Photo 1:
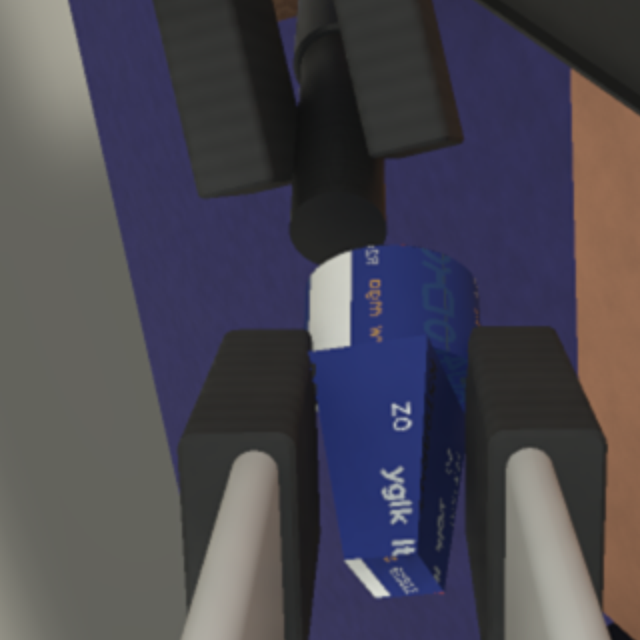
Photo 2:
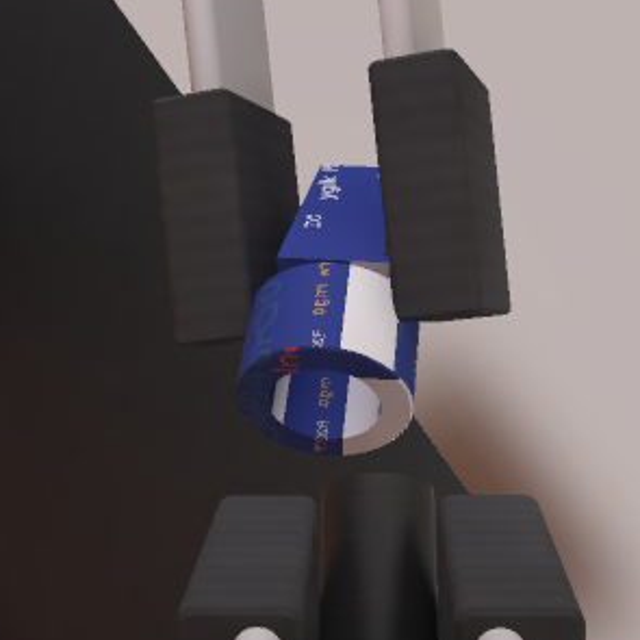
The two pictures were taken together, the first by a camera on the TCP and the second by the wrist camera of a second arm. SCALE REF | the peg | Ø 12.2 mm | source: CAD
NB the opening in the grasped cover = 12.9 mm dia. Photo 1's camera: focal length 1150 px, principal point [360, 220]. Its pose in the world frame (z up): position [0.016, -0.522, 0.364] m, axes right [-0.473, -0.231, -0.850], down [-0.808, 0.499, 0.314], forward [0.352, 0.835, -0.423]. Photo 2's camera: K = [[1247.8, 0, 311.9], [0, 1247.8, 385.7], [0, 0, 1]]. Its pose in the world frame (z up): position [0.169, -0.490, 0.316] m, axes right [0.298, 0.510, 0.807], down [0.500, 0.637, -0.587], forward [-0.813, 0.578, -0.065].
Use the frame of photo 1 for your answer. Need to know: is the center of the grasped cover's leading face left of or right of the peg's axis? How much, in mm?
Right, 6.4 mm
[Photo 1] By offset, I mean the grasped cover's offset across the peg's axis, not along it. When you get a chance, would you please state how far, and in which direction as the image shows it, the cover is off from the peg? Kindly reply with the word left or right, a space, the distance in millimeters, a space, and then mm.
right 6.4 mm
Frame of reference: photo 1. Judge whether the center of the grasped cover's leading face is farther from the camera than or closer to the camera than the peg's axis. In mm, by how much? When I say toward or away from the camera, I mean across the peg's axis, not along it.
Farther, 0.4 mm
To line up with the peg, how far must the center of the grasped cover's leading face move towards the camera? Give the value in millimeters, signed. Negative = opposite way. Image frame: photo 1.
0.4
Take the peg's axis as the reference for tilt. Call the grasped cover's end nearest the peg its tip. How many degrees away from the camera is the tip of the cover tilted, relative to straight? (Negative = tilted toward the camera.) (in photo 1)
-15°
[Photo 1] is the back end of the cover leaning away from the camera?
yes
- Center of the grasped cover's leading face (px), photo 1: [391, 292]
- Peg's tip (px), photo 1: [338, 231]
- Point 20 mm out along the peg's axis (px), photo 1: [335, 344]
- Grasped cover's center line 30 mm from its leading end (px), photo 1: [395, 541]
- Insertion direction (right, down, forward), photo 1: [0.00, -0.62, 0.78]
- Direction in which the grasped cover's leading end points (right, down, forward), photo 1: [0.00, -0.81, 0.59]
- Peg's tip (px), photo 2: [377, 491]
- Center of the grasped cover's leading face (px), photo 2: [324, 405]
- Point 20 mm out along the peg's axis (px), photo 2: [376, 326]
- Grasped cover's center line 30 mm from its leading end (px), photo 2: [347, 220]
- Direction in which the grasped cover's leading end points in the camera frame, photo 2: [-0.11, 0.78, -0.61]
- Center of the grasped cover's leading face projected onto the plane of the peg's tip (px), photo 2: [322, 498]
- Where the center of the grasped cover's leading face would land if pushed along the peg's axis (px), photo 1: [389, 233]
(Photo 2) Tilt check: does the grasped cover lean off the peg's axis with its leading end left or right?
Left
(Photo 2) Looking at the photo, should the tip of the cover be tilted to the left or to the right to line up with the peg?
To the right.
